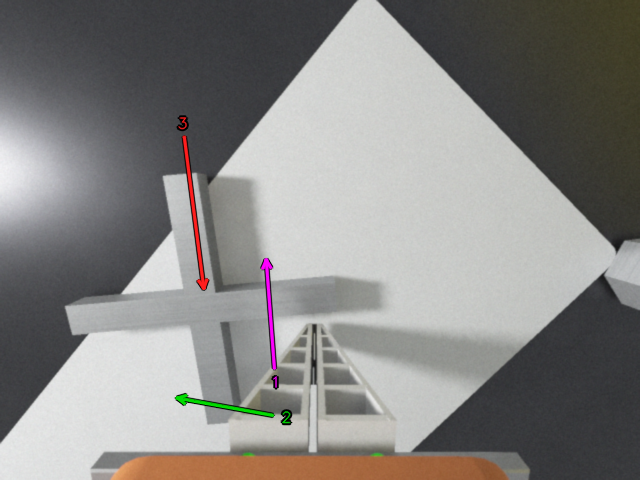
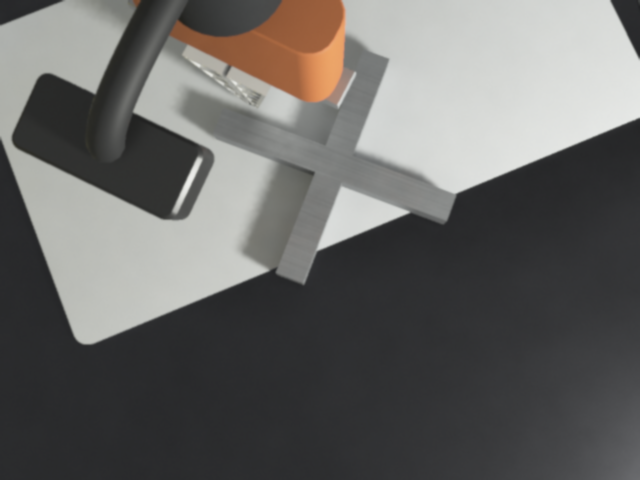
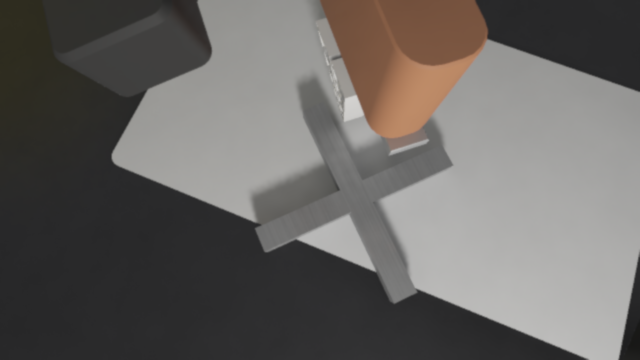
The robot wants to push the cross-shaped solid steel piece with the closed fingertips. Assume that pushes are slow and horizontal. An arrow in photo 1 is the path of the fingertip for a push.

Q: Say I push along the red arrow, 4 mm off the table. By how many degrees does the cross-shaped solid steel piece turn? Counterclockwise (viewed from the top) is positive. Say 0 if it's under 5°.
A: 0

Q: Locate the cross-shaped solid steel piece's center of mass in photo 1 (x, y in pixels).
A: (206, 304)
